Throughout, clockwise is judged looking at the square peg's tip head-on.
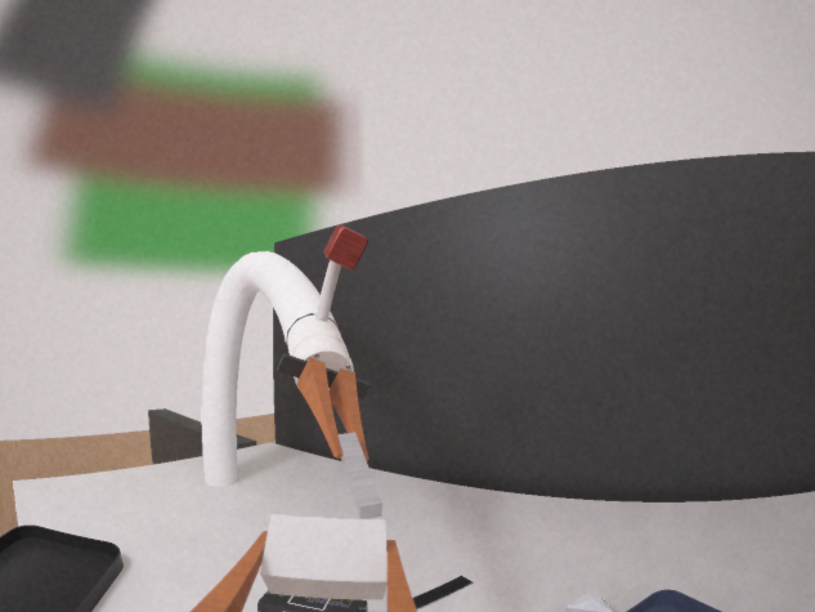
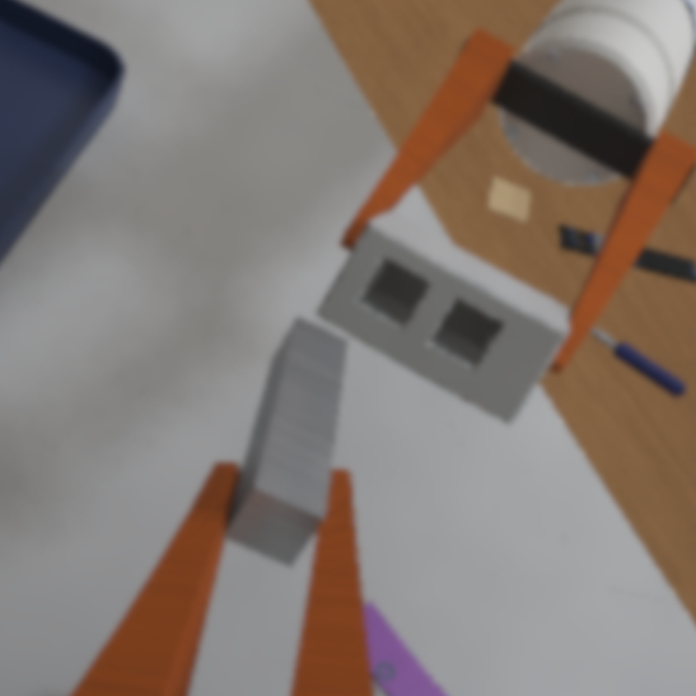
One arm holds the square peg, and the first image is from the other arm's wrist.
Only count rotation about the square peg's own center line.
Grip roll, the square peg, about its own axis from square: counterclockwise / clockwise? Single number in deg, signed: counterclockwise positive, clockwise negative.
27
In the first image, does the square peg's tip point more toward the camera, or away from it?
Toward
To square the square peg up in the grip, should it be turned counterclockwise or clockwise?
Clockwise
